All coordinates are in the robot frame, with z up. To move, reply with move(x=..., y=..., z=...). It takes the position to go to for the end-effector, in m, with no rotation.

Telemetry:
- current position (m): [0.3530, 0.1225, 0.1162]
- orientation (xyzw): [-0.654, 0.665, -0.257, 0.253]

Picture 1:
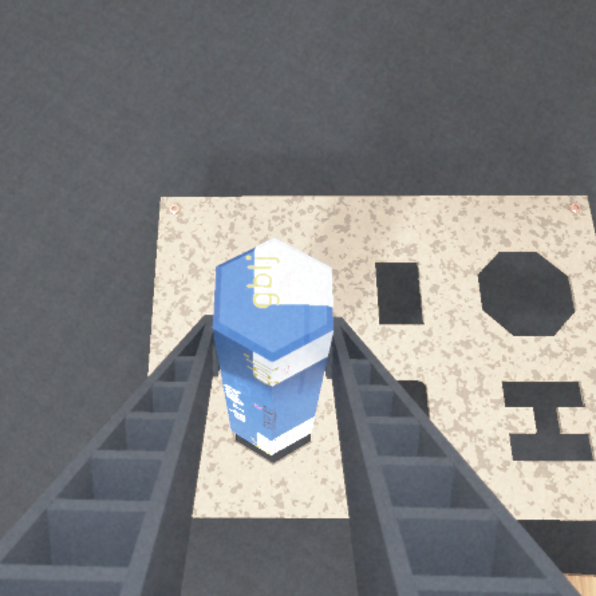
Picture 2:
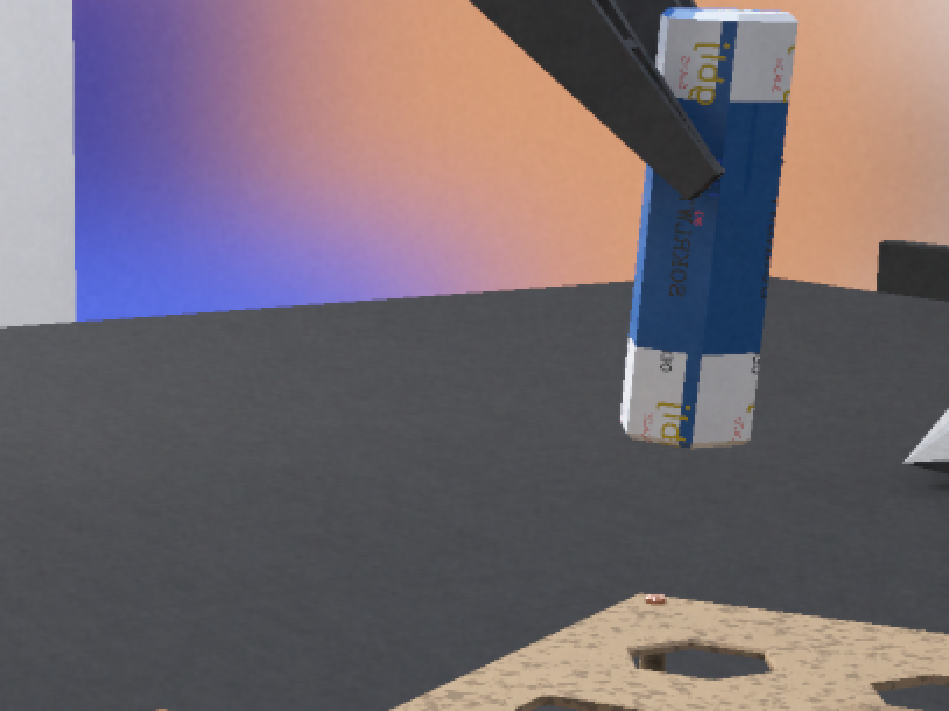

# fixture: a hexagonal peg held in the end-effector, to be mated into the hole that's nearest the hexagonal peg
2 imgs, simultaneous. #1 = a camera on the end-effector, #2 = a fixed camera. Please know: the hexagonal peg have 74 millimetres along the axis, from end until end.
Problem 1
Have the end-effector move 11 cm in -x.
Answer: move(x=0.2430, y=0.1225, z=0.1162)
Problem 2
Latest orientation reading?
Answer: [-0.654, 0.665, -0.257, 0.253]
